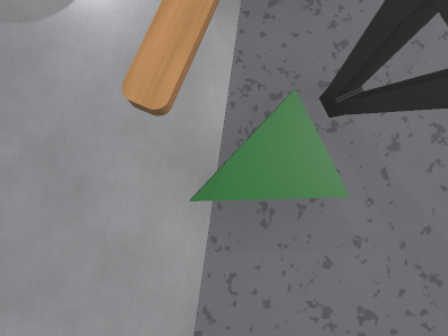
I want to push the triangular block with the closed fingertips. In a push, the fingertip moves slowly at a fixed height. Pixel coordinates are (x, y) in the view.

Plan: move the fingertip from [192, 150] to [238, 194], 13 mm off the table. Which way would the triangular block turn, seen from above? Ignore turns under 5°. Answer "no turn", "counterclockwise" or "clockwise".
counterclockwise
